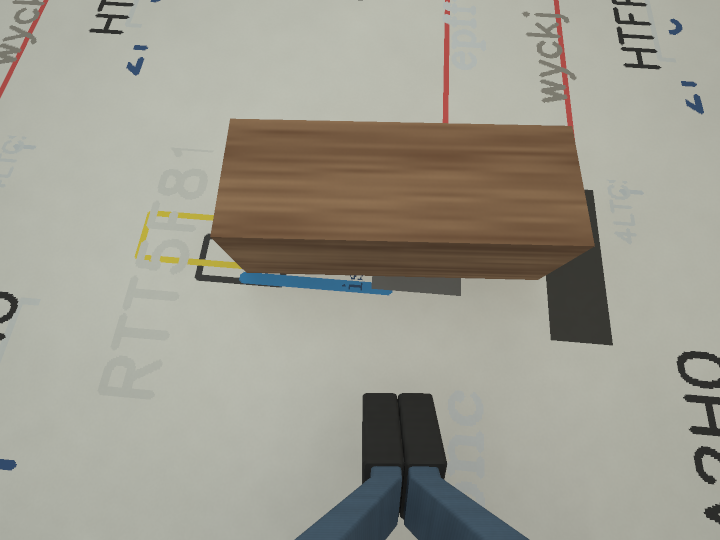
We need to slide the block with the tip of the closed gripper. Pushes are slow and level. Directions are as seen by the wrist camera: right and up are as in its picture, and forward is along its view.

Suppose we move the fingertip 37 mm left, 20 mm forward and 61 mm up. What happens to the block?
It slides, and turns clockwise by about 25° (seen from above).
